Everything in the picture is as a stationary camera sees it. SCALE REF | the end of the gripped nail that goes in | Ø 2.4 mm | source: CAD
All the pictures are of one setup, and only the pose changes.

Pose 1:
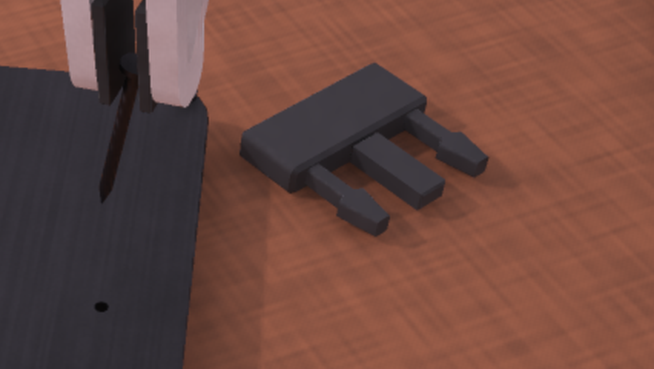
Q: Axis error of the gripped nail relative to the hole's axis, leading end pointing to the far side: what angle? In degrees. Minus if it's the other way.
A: 1
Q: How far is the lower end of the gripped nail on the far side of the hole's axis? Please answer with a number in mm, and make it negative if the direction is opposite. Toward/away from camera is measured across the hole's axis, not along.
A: -1.4
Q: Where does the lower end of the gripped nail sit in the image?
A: x=101, y=202
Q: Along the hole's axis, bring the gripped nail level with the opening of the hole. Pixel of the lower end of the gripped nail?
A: x=97, y=312

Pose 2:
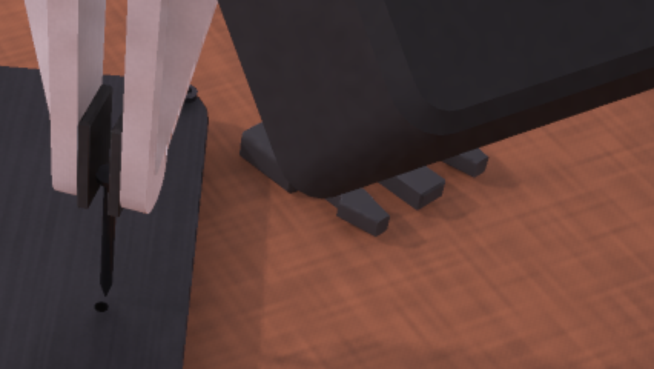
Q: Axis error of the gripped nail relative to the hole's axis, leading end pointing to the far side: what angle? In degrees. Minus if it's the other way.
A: 0
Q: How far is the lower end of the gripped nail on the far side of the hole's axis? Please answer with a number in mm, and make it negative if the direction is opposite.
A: 2.4
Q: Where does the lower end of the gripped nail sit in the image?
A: x=105, y=296
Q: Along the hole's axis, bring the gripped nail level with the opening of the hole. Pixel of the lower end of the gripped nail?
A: x=105, y=297

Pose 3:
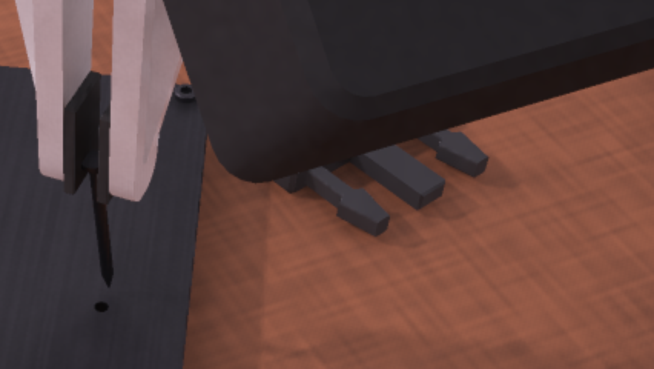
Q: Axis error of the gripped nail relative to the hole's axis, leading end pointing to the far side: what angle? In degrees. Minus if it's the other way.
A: -3
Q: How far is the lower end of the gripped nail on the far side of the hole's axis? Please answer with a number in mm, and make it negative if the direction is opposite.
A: 4.1
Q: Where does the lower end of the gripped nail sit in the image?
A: x=109, y=287
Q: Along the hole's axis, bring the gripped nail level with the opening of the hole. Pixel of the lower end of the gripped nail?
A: x=108, y=291

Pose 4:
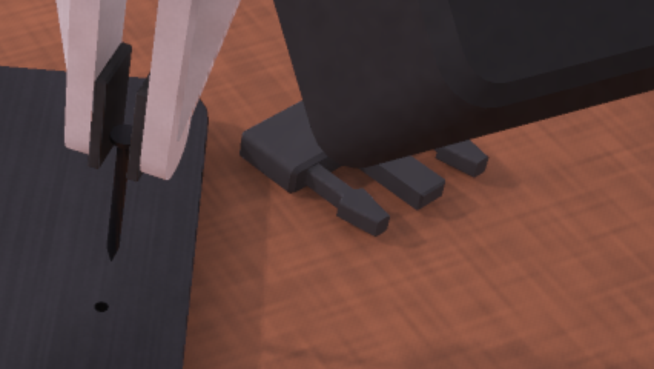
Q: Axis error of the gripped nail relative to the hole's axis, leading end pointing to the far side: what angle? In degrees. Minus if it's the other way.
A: 1
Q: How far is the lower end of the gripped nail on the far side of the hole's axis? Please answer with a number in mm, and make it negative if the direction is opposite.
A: 4.5
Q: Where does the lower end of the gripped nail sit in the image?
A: x=111, y=260
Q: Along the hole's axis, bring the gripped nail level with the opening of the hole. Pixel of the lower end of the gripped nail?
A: x=110, y=289

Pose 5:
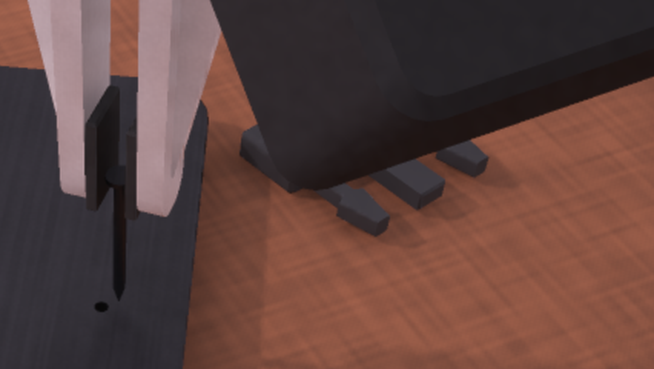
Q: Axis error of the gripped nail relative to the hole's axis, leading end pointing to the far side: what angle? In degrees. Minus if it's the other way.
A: -1
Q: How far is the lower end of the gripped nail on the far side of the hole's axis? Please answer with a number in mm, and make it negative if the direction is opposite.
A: 0.6
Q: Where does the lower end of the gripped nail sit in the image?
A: x=118, y=300
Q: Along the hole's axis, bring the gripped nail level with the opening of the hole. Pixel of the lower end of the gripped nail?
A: x=118, y=305

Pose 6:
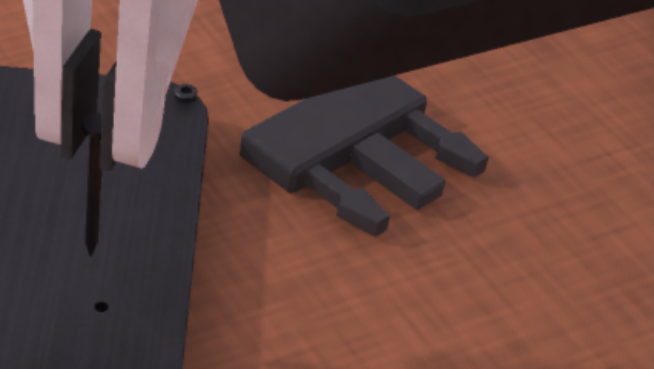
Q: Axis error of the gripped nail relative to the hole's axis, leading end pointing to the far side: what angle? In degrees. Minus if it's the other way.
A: -1
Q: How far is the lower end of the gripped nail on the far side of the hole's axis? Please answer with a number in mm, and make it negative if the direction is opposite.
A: 1.2
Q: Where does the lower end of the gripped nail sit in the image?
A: x=90, y=256
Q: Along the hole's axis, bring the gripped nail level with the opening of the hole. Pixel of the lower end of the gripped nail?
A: x=89, y=301

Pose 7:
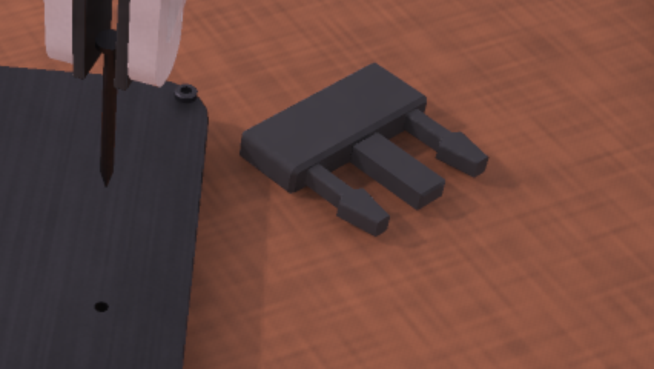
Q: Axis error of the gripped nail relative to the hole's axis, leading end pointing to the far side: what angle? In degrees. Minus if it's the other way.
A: 0
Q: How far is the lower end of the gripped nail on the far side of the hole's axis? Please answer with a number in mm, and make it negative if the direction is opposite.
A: 0.0
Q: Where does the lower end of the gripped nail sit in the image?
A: x=106, y=186
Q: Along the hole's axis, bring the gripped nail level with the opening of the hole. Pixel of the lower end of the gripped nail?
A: x=101, y=306

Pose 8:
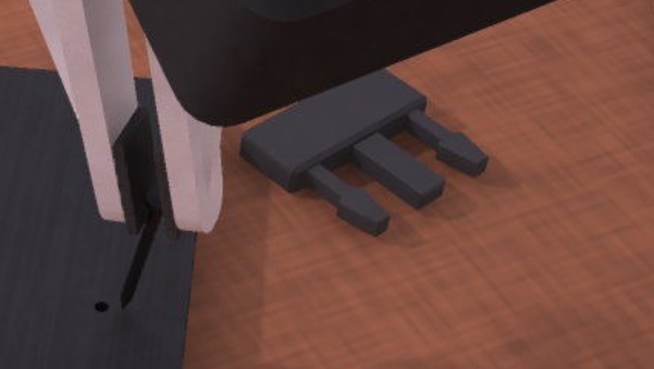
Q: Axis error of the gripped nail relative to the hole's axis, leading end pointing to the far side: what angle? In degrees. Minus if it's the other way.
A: 5
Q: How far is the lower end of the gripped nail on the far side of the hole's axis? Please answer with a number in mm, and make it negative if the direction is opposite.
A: -0.4
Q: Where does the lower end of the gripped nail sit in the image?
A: x=122, y=308
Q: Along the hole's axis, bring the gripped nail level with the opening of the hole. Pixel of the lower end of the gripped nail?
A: x=122, y=309
